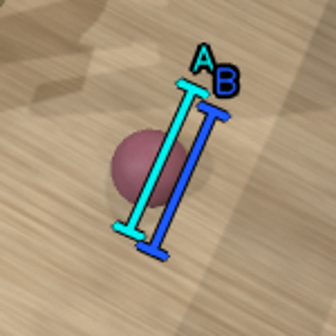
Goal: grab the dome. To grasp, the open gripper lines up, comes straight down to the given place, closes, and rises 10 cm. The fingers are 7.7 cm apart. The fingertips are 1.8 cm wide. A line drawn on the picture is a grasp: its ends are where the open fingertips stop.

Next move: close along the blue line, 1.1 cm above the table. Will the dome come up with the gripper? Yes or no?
No
